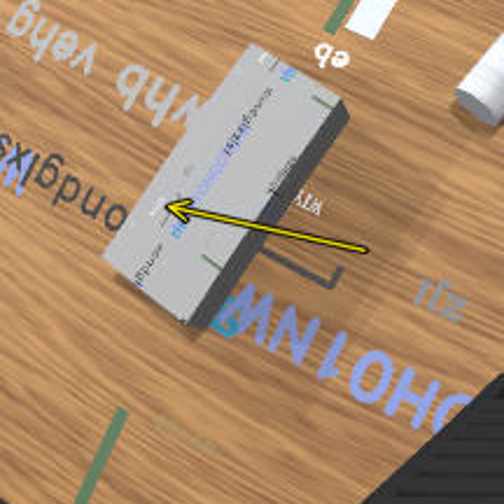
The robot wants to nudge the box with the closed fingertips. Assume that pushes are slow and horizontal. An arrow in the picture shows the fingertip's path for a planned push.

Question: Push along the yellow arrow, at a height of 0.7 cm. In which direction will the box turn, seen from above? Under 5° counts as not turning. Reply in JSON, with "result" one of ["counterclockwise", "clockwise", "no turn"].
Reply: {"result": "clockwise"}
